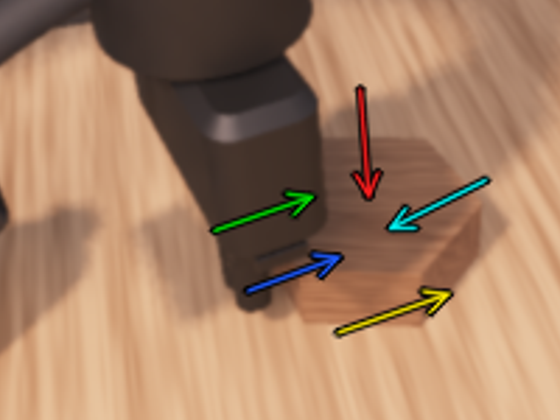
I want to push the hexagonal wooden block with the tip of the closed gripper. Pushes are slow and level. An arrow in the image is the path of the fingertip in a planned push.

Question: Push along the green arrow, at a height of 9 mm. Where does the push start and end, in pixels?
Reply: From (213, 230) to (311, 196)

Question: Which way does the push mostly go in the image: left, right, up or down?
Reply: right

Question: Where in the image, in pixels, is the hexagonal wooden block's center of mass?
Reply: (367, 227)

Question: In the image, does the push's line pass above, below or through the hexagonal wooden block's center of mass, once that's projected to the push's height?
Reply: Above it

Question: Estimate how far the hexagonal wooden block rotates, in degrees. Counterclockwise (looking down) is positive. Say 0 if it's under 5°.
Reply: -24
